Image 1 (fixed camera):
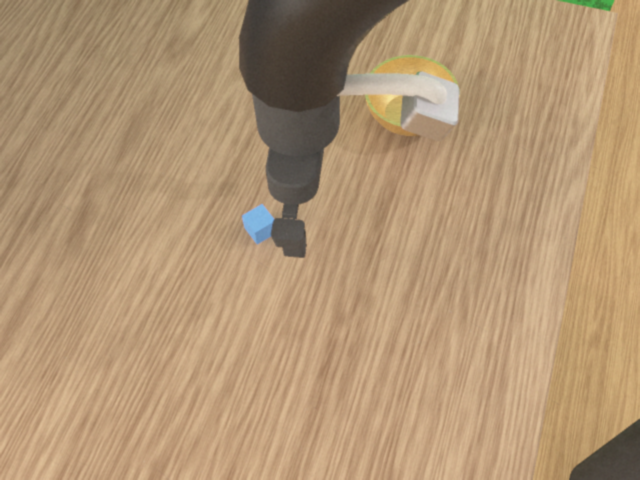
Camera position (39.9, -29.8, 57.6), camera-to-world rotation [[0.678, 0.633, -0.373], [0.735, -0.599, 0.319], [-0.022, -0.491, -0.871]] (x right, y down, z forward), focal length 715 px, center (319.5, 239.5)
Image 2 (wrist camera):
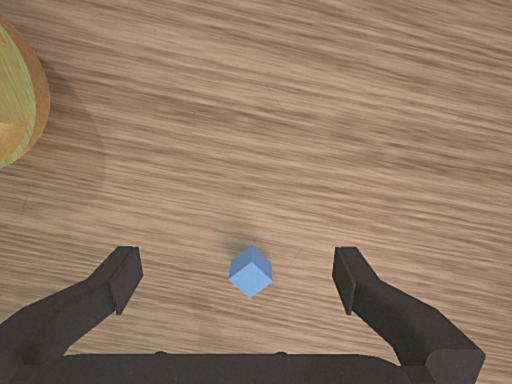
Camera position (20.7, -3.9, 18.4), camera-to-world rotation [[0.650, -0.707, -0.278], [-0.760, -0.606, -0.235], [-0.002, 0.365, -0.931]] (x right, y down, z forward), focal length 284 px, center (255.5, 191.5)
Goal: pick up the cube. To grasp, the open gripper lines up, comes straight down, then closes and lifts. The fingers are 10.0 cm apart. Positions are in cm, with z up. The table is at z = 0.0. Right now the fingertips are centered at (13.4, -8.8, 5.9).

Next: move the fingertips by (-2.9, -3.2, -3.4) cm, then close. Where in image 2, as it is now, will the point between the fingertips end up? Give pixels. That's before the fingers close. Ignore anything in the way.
(250, 284)

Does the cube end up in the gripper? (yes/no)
no

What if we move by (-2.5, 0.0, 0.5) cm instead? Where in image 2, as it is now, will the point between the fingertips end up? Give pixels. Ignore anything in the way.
(207, 296)

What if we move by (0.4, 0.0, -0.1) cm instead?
(241, 255)
